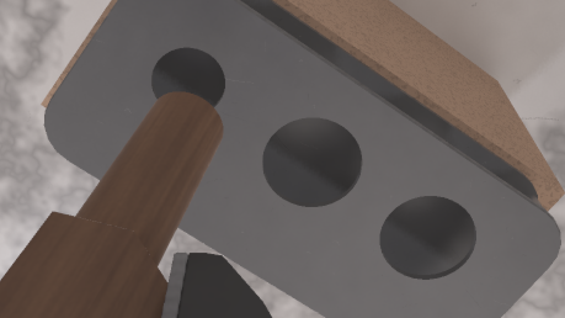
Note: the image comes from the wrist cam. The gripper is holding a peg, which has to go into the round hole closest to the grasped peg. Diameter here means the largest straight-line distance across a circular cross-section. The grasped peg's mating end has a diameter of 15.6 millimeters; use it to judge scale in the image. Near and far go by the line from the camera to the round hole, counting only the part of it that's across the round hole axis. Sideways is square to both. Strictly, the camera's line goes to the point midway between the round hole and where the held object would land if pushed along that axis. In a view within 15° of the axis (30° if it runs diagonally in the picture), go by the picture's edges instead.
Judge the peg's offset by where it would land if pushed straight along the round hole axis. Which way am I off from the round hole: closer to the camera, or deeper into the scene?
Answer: Closer to the camera.
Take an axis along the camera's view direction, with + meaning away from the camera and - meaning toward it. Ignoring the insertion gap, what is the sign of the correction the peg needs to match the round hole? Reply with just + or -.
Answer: +
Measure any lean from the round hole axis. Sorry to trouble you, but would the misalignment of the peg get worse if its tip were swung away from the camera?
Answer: No
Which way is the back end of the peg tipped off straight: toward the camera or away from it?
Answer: The back end is tipped away from the camera.
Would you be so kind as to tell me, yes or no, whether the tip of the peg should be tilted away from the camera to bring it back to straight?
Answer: Yes
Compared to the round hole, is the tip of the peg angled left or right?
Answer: Right.
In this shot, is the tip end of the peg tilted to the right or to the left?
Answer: It's tilted to the right.
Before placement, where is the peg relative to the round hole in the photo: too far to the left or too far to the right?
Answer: It's too far to the right.
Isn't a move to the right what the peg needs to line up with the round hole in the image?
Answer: No
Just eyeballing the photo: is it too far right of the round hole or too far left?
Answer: It's too far right.
